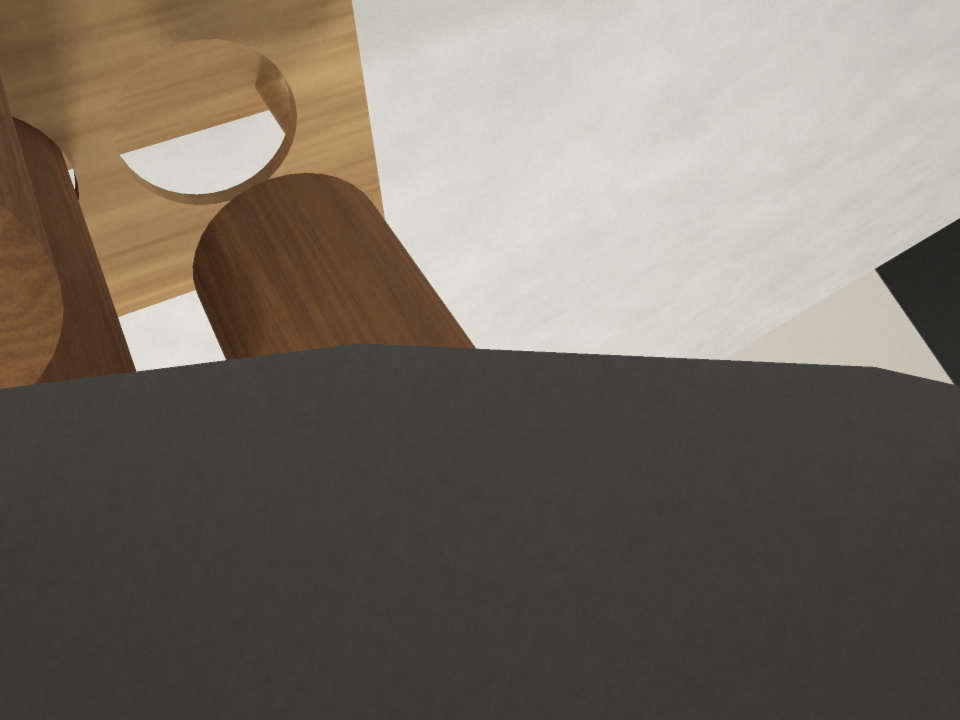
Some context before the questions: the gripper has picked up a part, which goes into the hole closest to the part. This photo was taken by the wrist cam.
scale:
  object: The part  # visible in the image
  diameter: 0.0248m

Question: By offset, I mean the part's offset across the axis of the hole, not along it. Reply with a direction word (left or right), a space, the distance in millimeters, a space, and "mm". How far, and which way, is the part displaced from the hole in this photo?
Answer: right 1.0 mm
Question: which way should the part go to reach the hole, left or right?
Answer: left
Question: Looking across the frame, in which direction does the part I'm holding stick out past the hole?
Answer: To the right.
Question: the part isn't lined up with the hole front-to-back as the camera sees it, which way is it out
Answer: back, away from the camera
